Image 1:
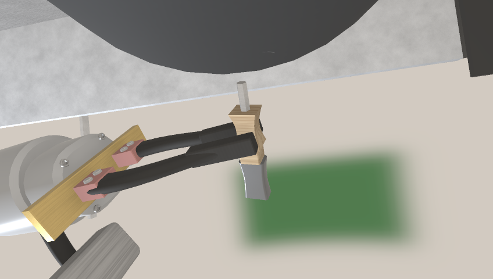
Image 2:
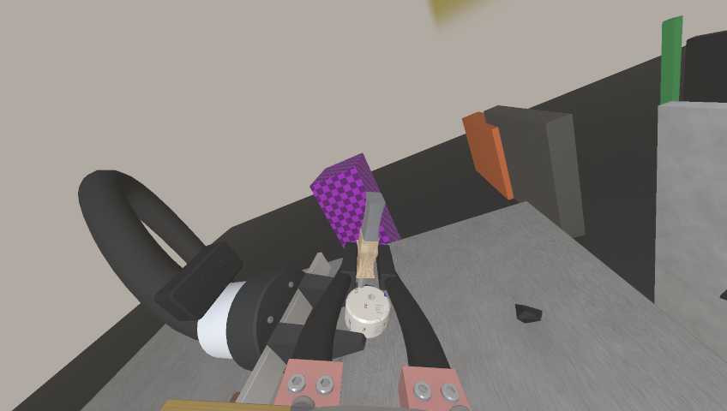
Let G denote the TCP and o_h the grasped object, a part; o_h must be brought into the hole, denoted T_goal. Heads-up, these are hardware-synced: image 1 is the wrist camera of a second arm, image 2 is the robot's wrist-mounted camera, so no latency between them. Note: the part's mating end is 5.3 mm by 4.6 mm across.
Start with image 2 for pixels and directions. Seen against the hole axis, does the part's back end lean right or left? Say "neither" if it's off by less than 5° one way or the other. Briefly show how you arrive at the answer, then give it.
Tip at [360, 285]
50 mm back along its center line: [370, 227]
If it were straight, that would be at [367, 227]
The difference has a component of 3.3 px right
At about 1.62 px/mm, that's 3.3 / 1.62 = 2.0 mm
Its back end leans asin(2.0 / 50) = 2° that way, so its tip points left
Answer: neither

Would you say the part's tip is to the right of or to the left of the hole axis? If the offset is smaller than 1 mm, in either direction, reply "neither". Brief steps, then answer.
Tip at [360, 285], hole at [371, 296]
Gap along the axis ≈ 12.5 mm
Pushed straight in, it lands at [359, 297]
Its miss has a component of 11.8 px left
Scale that way ≈ 1.34 px/mm
Offset = 11.8 / 1.34 = 8.8 mm
Answer: left

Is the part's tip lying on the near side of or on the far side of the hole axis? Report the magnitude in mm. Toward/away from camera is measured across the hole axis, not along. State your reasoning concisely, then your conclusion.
Image 2: tip at [360, 285], hole at [371, 296]
Image 1: tip at [241, 82], hole at [244, 52]
Let g be the gap along the axis, d the offset away from image 2's camera, and s the offset to the right in image 2
s ≈ -8.8 mm
In image 2 it looks 6.3 mm out along the axis: 0.65 g + 0.76 d + 0.03 s = 6.3
In image 1 it looks 13.7 mm out along the axis: 0.99 g + 0.02 d - 0.15 s = 13.7
Solving: g = 12.5 mm, d = -2.1 mm
Answer: near side, 2.1 mm

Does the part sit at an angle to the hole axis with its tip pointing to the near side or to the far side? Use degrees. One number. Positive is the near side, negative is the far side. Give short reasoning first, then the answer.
Tip at [360, 285]
50 mm back along its center line: [370, 227]
If it were straight, that would be at [367, 227]
The difference has a component of 0.8 px to the far side
At about 0.91 px/mm, that's 0.8 / 0.91 = 0.9 mm
Its back end leans asin(0.9 / 50) = 1° that way, so its tip points to the near side
Answer: 1

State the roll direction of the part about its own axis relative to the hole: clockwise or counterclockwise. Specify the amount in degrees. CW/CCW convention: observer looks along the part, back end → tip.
Hard to tell from this view: somewhere between 13° clockwise and 21° counterclockwise. I'd look again from closer, or from another side.

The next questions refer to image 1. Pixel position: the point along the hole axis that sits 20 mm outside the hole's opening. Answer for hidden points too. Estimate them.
[248, 91]

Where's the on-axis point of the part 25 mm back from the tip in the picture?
[248, 127]

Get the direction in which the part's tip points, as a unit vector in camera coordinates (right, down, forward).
[-0.14, -0.87, -0.48]

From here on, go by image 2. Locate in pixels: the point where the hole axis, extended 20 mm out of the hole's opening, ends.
[374, 277]

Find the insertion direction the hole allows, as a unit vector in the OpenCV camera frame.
[-0.08, 0.87, 0.48]

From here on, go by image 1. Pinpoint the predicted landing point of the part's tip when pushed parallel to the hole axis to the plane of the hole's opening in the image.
[237, 56]
